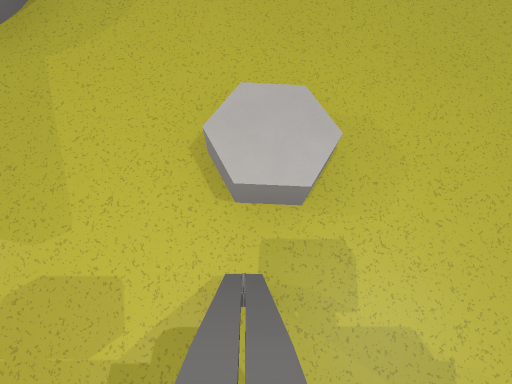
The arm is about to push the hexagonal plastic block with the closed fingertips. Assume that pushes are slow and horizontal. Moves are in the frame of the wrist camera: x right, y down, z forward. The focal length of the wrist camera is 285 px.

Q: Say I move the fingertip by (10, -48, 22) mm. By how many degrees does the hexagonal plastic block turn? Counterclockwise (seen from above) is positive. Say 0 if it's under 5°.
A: 0

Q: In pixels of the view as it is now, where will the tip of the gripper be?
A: (264, 174)

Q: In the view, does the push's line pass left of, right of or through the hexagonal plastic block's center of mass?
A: Through it

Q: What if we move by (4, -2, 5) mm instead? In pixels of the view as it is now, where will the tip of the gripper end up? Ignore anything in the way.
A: (252, 271)

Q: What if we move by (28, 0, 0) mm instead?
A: (306, 279)
